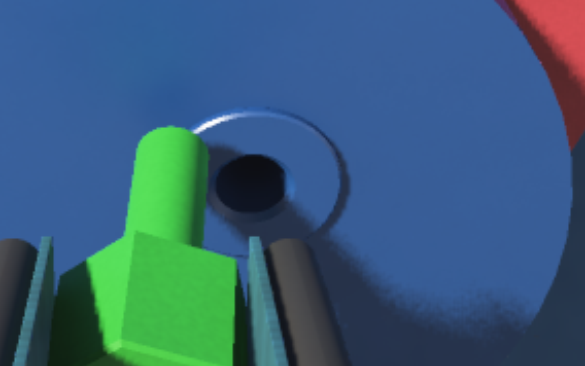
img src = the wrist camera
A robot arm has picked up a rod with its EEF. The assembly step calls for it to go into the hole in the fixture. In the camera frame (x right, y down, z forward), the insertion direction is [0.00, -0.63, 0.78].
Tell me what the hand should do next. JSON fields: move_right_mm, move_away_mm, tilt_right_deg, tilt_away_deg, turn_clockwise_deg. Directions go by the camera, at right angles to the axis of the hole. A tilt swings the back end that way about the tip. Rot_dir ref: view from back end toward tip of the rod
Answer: {"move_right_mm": 9.9, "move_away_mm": 10.0, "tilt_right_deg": 5, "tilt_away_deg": -3, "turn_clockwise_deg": 0}
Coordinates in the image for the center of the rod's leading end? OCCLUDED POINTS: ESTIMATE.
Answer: [172, 155]
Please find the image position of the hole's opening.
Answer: [251, 189]
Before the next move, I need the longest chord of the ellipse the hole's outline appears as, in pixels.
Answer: 73 px
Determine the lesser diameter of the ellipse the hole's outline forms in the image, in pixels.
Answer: 57 px
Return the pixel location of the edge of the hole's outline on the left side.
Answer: [215, 192]
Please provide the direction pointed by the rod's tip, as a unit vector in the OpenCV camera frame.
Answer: [0.08, -0.67, 0.74]
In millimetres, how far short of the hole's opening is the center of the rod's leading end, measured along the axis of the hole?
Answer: 4.6 mm
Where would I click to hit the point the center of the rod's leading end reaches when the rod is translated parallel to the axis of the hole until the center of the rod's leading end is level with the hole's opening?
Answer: [172, 134]
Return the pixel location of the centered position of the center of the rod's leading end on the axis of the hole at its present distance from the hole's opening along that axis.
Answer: [254, 211]
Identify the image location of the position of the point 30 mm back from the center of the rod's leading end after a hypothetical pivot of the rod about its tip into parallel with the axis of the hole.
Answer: [176, 325]
